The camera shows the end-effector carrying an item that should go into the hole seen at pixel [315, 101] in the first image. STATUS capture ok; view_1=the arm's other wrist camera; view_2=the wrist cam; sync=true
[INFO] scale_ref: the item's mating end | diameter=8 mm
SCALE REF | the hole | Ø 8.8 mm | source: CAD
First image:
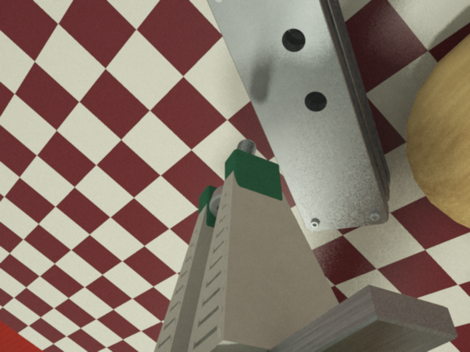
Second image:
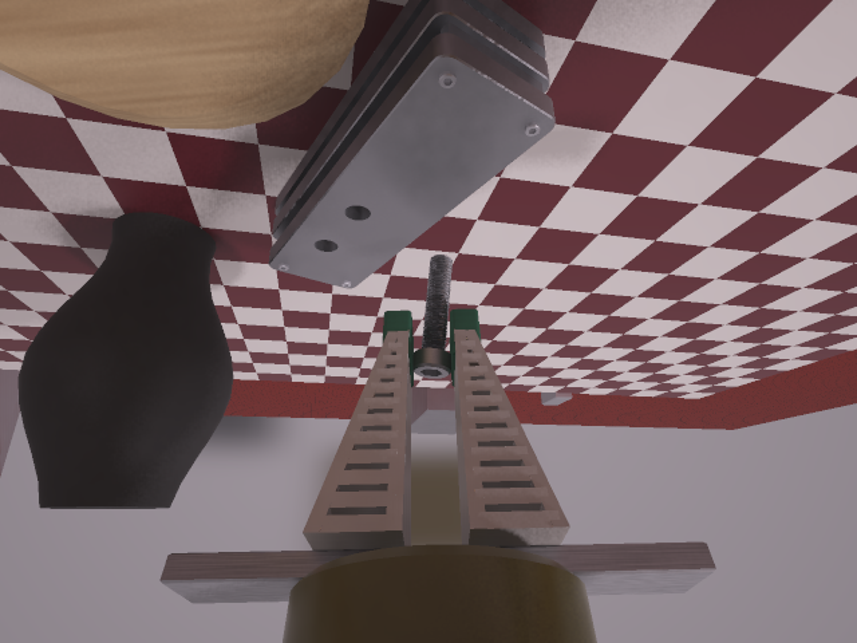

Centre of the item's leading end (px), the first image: (247, 147)
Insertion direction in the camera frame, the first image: [0.29, -0.58, 0.76]
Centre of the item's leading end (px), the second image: (441, 260)
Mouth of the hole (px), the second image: (357, 213)
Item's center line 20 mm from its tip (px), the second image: (436, 310)
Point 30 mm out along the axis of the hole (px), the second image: (353, 293)
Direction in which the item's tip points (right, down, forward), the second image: [0.09, -0.90, 0.43]
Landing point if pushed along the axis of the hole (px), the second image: (440, 230)
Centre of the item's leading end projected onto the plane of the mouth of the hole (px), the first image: (254, 132)
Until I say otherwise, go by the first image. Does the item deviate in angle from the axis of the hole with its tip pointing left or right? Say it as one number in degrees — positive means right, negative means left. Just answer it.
-5.1
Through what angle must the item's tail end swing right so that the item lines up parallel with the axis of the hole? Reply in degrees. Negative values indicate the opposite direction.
-5.1
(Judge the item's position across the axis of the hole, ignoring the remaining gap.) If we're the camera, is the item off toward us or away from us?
away from us
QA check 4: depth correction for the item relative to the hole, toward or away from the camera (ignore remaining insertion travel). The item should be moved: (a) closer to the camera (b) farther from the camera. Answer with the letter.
a
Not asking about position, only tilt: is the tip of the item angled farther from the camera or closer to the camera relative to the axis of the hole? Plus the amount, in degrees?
4.6° farther
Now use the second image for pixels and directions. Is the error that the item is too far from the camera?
Yes
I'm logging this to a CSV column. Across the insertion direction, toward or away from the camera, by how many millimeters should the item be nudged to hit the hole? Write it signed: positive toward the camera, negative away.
9.8
